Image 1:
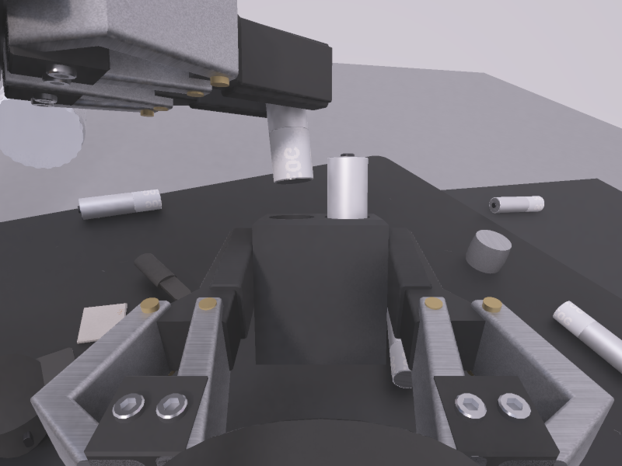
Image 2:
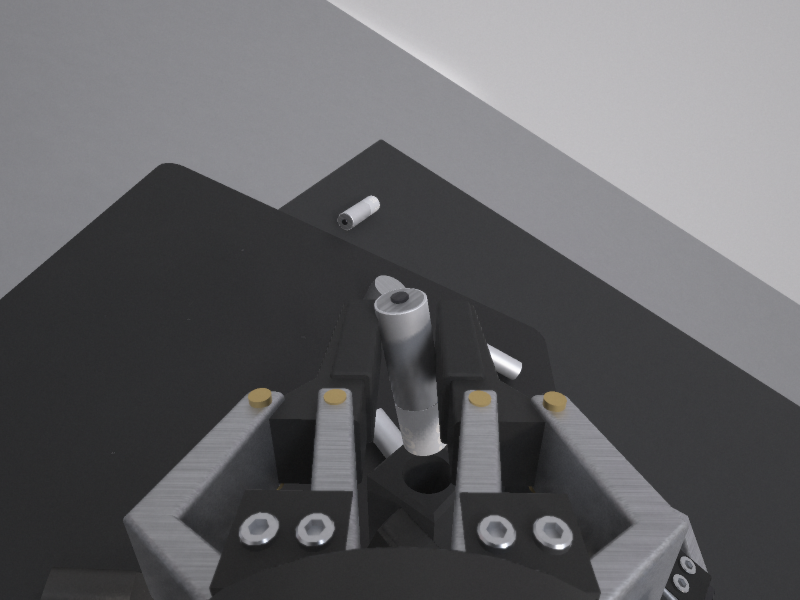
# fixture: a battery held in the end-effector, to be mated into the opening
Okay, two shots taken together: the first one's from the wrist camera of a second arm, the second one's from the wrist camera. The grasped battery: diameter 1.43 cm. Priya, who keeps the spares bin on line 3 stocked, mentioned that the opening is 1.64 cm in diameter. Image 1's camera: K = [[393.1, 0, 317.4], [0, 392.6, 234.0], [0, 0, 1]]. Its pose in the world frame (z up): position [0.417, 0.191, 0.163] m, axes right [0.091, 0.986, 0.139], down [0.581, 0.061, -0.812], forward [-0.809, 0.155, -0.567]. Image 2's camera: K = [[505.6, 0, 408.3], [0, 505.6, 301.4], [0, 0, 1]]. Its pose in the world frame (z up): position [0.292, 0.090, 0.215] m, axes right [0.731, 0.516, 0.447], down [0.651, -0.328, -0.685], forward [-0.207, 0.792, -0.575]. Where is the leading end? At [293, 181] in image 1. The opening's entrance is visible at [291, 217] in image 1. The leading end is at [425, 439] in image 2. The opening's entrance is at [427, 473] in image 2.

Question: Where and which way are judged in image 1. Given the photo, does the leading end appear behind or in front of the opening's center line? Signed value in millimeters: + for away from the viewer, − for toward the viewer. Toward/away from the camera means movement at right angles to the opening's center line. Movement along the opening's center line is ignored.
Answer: 2
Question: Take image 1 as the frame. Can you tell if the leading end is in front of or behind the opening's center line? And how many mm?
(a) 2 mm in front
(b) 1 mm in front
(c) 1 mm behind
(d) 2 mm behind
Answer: d
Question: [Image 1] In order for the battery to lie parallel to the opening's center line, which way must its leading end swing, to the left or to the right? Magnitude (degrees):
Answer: 5.2 degrees left
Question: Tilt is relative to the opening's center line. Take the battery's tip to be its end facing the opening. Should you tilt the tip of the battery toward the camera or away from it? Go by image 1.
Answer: away
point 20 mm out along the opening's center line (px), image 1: [290, 160]
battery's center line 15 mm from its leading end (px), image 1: [289, 139]
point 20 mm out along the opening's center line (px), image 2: [429, 425]
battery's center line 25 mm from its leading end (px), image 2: [414, 375]
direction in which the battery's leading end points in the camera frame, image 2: [0.15, 0.87, 0.47]
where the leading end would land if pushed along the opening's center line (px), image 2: [424, 469]
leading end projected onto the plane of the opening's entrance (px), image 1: [294, 216]
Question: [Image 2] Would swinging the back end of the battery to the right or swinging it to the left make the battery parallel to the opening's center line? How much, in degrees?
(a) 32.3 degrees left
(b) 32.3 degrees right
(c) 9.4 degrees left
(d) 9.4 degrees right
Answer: d
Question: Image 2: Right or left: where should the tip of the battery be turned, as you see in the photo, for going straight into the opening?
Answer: left
